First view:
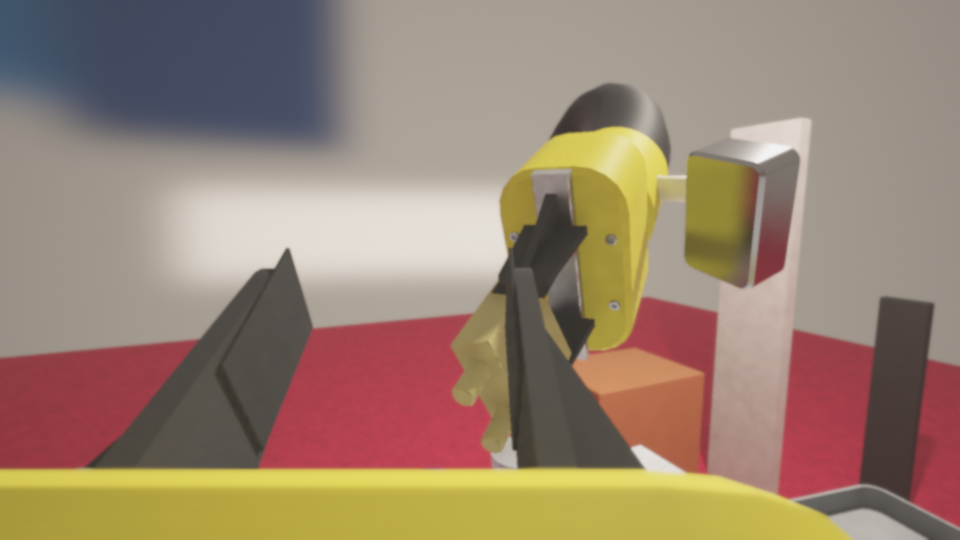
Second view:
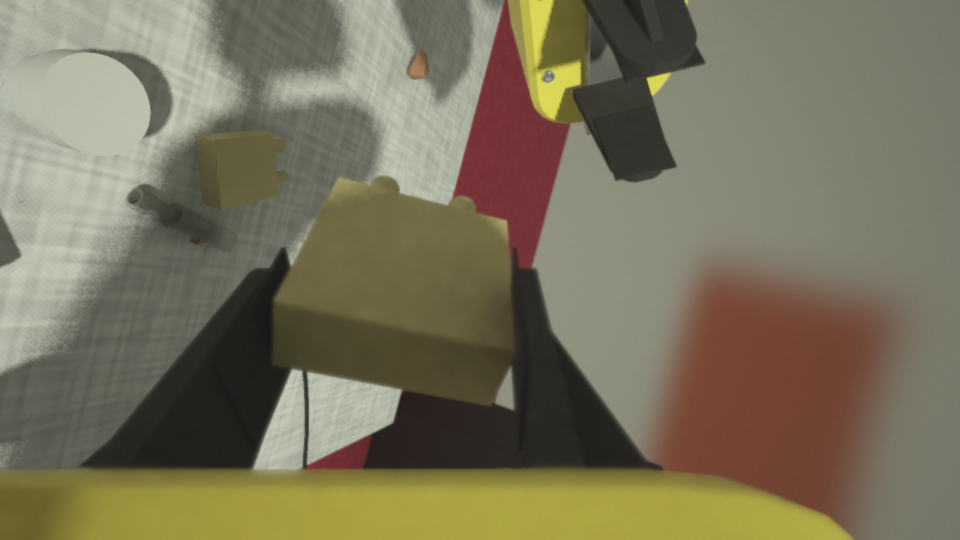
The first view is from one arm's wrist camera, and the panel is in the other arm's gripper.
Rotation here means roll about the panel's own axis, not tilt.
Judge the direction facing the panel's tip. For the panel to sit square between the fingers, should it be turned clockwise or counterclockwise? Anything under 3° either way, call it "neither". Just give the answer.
Clockwise
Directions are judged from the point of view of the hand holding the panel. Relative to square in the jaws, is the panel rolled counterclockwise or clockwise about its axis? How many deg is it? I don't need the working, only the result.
Clockwise, 17°
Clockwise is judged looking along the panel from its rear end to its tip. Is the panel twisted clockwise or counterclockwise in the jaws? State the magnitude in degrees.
Clockwise, 17°
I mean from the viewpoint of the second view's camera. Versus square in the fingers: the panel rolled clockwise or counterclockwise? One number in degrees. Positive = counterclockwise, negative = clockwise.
-17
